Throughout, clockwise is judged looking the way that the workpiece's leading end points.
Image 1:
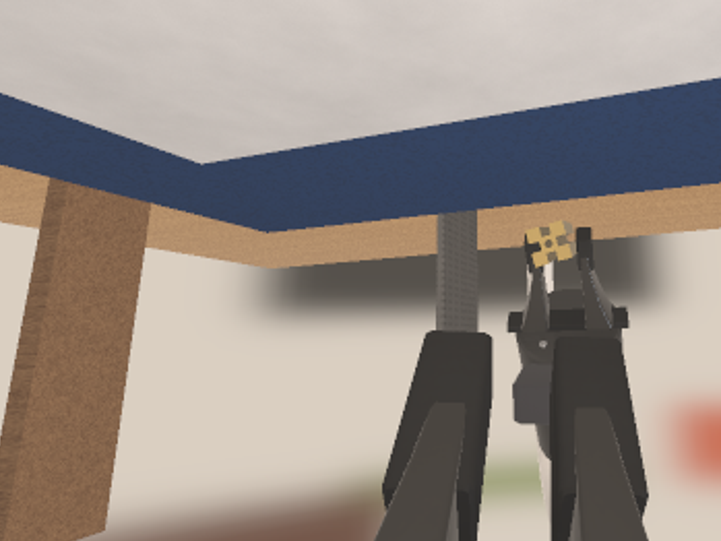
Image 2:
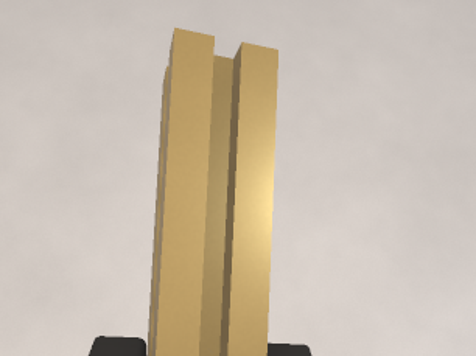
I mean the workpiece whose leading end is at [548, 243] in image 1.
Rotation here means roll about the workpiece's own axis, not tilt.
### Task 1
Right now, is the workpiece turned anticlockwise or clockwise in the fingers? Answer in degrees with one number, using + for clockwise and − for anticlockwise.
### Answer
12.3

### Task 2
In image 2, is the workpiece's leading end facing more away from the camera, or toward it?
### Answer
Away

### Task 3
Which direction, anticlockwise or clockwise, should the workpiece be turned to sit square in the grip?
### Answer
Anticlockwise
